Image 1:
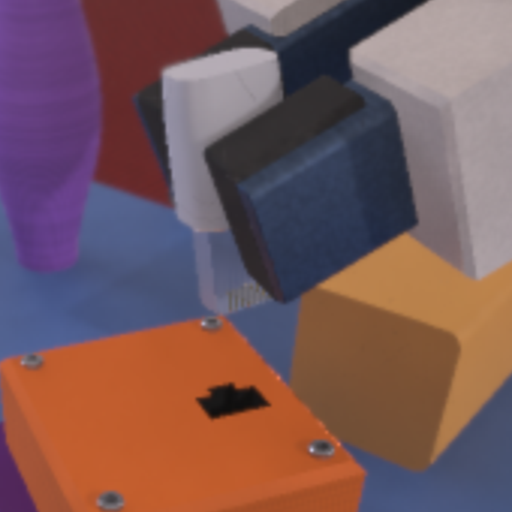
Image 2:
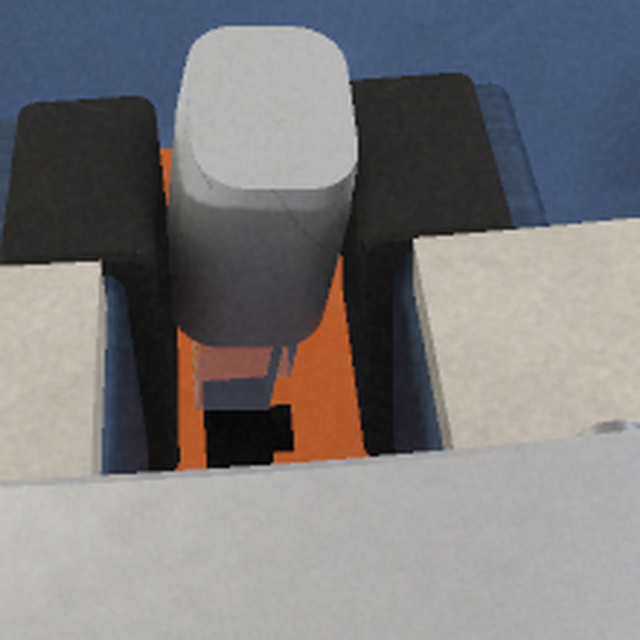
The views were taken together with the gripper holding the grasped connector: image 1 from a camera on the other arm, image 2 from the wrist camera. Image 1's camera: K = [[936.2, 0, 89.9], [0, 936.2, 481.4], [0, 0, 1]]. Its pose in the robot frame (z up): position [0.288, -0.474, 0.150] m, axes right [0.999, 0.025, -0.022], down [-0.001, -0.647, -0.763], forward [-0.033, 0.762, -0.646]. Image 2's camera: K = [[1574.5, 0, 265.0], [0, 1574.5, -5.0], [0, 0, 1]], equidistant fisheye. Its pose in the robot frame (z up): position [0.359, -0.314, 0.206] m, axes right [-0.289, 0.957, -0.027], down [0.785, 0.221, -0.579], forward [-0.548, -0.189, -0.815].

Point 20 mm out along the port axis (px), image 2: x=228, y=359

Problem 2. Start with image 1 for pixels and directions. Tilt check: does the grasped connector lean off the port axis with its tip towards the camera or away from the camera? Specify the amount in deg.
3.8 degrees towards

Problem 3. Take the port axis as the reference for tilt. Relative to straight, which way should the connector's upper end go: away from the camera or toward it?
Its upper end should go toward the camera.
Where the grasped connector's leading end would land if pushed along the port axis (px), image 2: x=237, y=430
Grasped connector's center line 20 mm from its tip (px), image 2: x=249, y=234
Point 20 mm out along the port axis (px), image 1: x=242, y=303
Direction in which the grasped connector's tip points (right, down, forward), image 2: [-0.10, 0.68, 0.73]

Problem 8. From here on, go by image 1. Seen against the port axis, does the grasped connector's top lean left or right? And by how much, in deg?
9.9 degrees left
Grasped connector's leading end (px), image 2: x=227, y=355
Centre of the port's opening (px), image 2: x=238, y=431
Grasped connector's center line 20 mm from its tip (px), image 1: x=230, y=180
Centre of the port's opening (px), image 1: x=232, y=402
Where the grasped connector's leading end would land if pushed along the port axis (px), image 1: x=232, y=402
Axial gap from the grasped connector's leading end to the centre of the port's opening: 21 mm
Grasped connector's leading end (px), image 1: x=241, y=300
